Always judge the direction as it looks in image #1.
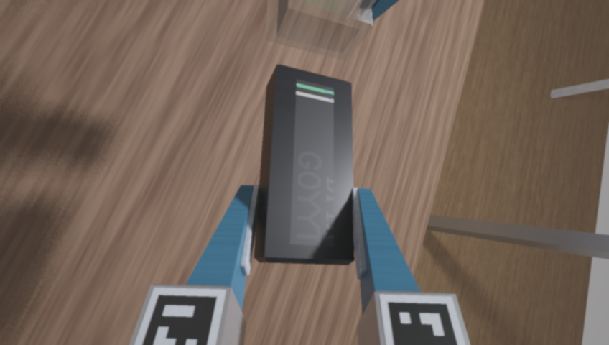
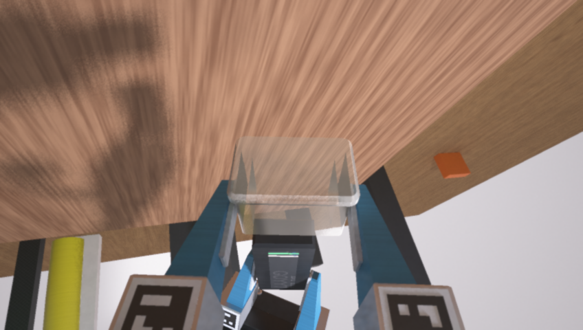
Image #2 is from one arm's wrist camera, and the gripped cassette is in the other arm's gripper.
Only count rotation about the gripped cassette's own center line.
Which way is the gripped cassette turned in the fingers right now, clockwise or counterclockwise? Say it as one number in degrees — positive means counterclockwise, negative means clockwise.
-21
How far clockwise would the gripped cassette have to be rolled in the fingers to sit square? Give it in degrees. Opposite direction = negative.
-21
